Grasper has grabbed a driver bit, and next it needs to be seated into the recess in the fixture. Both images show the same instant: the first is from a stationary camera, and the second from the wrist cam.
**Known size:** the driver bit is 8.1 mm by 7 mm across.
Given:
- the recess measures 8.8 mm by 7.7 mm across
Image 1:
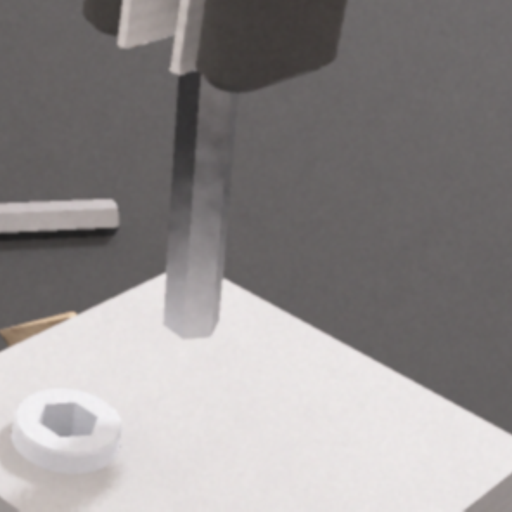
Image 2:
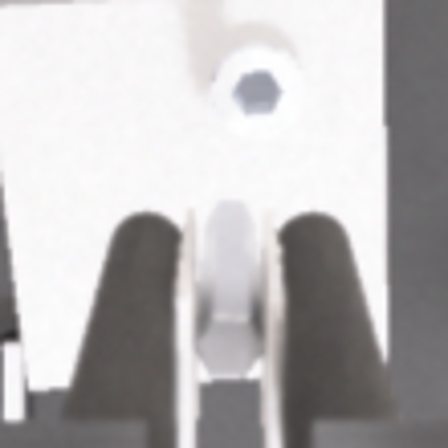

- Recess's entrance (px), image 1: [68, 419]
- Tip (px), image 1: [190, 325]
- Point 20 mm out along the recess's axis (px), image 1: [83, 294]
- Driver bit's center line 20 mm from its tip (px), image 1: [199, 204]
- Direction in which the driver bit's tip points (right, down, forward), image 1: [0.00, 0.88, 0.48]
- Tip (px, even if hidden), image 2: [230, 220]
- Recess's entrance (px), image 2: [257, 93]
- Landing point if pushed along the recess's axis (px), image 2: [230, 199]
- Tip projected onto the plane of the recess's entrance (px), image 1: [180, 391]
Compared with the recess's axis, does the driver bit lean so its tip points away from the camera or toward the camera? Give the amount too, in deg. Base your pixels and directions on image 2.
Away, 7 degrees
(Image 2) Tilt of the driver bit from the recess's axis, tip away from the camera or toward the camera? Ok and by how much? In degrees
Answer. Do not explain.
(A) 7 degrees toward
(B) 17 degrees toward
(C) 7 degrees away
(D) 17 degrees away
C
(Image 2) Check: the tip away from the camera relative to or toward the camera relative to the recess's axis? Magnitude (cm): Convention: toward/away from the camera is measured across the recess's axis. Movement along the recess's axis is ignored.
Away, 1.77 cm
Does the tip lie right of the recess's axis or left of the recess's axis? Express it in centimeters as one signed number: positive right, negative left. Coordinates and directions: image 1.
+1.49
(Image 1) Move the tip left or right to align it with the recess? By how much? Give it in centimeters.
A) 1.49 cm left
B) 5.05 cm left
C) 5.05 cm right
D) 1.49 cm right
A
